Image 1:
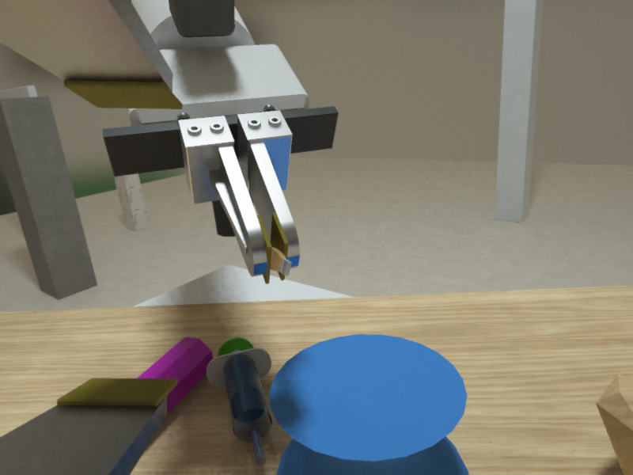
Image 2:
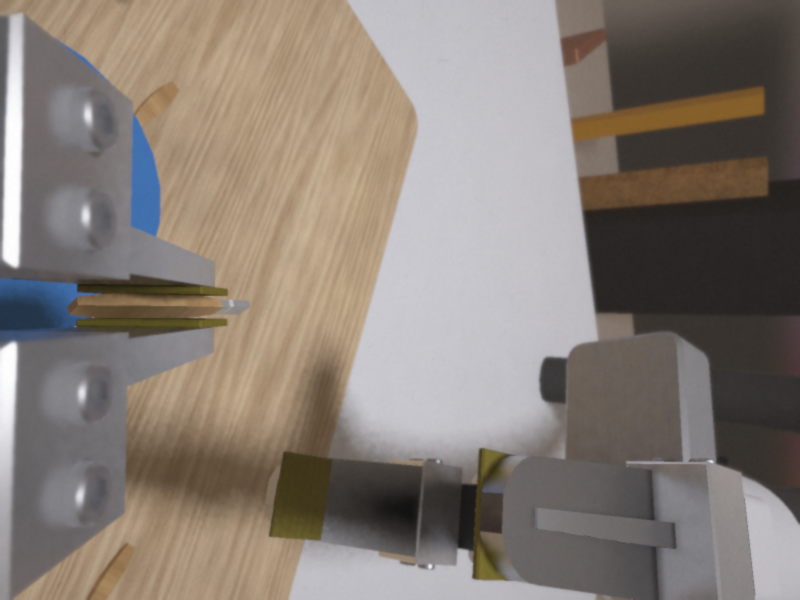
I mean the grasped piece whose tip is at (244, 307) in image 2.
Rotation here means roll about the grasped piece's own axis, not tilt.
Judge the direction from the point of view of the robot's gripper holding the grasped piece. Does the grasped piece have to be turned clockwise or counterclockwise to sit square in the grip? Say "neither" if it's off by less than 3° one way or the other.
clockwise

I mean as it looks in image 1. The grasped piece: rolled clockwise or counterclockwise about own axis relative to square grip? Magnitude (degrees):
22° clockwise

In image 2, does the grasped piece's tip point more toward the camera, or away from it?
away
